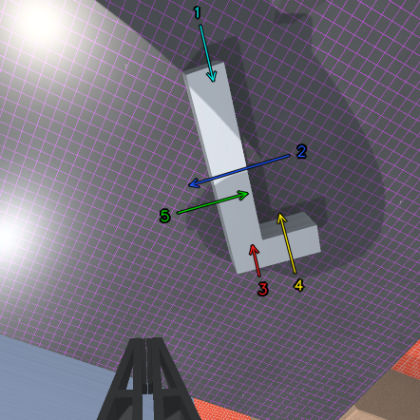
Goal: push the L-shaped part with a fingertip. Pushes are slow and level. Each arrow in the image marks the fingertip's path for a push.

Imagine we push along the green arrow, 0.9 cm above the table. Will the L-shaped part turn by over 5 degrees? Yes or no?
Yes
